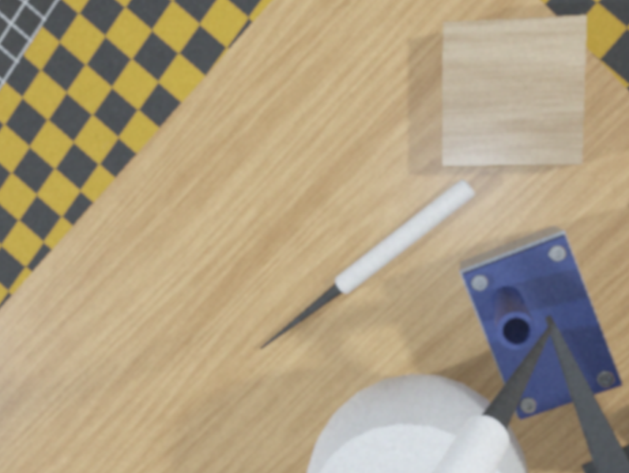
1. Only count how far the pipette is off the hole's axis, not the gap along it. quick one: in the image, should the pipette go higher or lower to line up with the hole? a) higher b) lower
b
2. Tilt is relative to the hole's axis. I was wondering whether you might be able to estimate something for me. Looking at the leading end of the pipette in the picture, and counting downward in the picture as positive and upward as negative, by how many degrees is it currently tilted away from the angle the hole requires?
-13°
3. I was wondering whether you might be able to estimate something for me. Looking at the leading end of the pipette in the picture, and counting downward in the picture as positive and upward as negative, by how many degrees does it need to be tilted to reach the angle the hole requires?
+13°
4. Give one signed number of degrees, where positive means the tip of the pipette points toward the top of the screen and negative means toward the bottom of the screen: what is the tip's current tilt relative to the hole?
13
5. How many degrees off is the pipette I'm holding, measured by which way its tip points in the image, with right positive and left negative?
20°
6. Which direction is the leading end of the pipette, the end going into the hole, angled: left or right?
right
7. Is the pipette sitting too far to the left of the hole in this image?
No
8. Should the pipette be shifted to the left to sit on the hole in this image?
Yes
